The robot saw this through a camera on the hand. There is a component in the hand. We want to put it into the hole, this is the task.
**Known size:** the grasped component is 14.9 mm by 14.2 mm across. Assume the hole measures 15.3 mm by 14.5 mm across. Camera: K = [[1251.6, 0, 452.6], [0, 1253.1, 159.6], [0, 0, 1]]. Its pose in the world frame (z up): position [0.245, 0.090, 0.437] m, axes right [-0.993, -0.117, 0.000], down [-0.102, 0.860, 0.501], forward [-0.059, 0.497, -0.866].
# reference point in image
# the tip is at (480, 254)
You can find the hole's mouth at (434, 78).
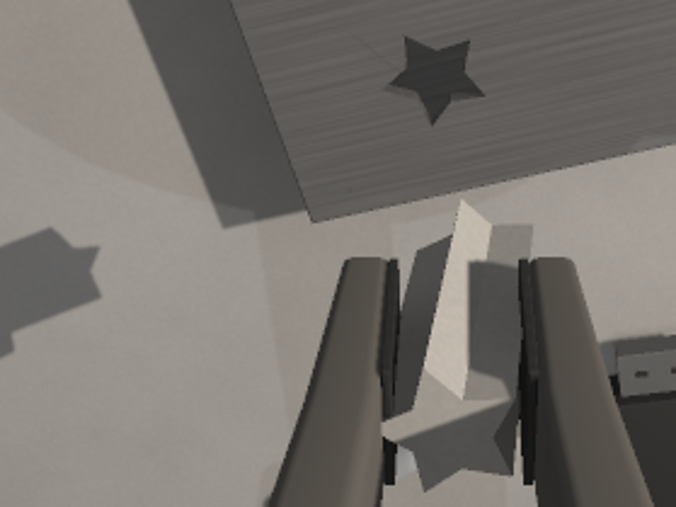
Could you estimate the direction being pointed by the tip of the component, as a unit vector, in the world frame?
[-0.12, 0.07, -0.99]

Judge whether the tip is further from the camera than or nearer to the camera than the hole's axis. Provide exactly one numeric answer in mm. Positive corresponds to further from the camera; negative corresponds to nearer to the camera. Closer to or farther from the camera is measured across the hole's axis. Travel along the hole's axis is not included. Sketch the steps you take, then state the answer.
Tip at (480, 254), hole at (434, 78)
Gap along the axis ≈ 36.6 mm
Pushed straight in, it lands at (475, 113)
Its miss has a component of 35.1 px further from the camera
Scale that way ≈ 6.12 px/mm
Offset = 35.1 / 6.12 = 5.7 mm
Answer: 5.7

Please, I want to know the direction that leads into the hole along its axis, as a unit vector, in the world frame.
[0.00, 0.00, -1.00]

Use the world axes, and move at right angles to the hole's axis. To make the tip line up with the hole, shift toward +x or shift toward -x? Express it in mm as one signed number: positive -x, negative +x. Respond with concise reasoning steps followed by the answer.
Move to the right ≈ -6.0 mm, along [-0.99, -0.12, 0.00]
Move further from the camera ≈ -5.7 mm, along [-0.12, 0.99, 0.00]
x: -6.0 × -0.99 + -5.7 × -0.12 = 6.6 mm
Answer: -6.6

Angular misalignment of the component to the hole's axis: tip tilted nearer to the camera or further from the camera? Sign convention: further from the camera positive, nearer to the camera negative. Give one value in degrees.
5

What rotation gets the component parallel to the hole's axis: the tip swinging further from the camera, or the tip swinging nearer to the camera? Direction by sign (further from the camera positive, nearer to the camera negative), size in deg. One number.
-5

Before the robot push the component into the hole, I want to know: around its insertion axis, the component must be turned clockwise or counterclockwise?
Counterclockwise

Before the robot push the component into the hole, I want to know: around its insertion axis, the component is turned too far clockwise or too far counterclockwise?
Too far clockwise

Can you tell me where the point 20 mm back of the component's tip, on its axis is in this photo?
(464, 346)

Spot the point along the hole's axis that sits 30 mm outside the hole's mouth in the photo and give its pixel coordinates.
(431, 185)

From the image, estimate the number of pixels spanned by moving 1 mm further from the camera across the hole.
6.2

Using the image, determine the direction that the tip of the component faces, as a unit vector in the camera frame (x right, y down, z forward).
[0.11, -0.43, 0.90]

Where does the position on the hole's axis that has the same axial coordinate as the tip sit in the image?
(430, 214)
